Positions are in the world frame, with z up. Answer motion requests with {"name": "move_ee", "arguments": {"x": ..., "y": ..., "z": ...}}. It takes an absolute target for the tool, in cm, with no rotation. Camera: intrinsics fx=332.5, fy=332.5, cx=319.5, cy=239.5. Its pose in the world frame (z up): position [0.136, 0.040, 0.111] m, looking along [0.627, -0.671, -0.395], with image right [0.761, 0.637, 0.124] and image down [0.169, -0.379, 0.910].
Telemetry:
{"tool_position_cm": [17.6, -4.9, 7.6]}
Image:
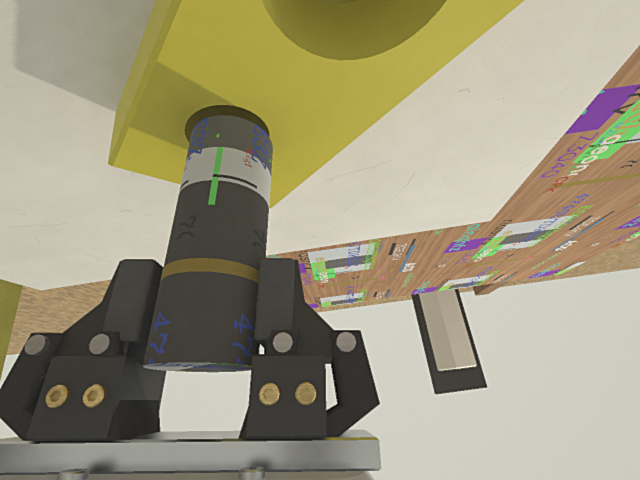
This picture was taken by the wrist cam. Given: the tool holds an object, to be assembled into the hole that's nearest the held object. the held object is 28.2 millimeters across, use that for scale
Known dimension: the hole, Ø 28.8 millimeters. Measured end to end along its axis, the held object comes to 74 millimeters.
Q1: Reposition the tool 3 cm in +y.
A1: {"name": "move_ee", "arguments": {"x": 17.6, "y": -1.9, "z": 7.6}}

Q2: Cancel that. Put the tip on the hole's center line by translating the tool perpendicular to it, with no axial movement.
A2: {"name": "move_ee", "arguments": {"x": 17.4, "y": -4.8, "z": 7.6}}
